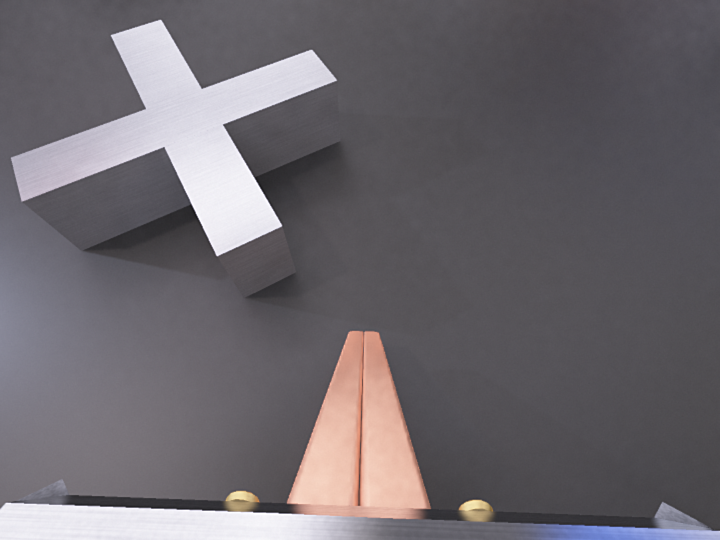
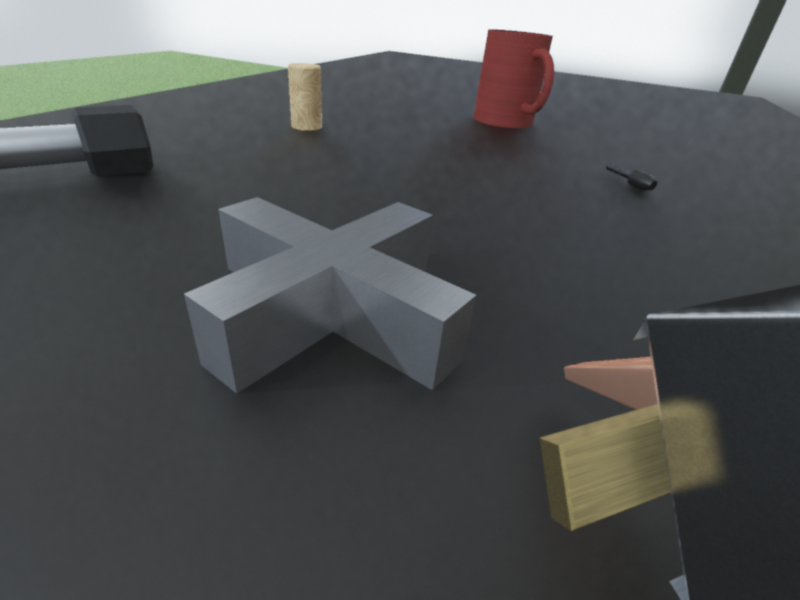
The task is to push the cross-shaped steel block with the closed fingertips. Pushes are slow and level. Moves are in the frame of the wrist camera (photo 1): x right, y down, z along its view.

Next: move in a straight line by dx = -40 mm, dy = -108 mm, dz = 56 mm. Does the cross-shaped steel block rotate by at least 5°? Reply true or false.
true

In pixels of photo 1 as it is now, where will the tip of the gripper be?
(276, 80)

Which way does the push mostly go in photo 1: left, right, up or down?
up

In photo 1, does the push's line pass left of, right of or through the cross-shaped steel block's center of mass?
Right of it
